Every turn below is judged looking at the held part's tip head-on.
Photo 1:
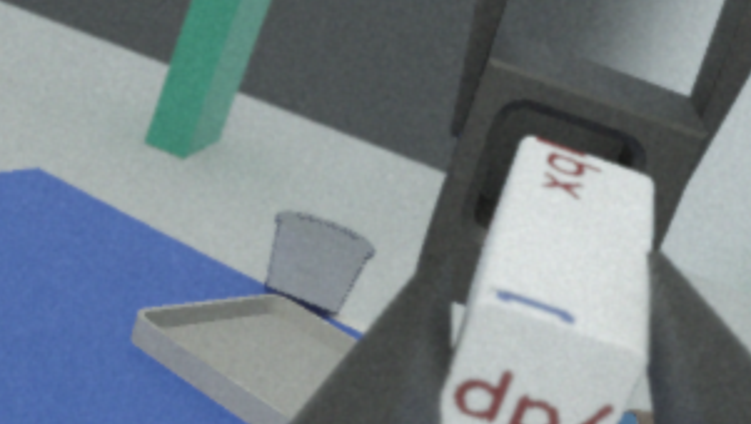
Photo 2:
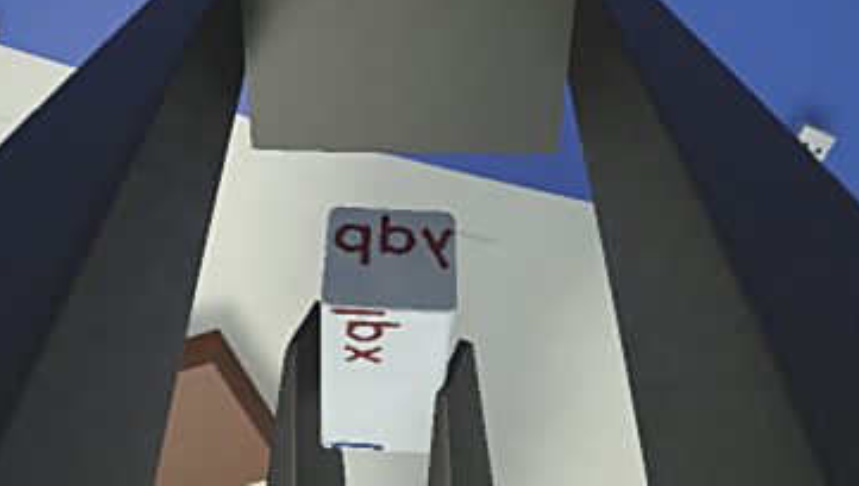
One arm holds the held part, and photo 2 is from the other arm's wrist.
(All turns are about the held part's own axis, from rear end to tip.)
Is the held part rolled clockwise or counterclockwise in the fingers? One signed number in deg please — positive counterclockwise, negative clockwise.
+19

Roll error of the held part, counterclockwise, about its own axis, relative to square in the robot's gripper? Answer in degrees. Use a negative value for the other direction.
+19
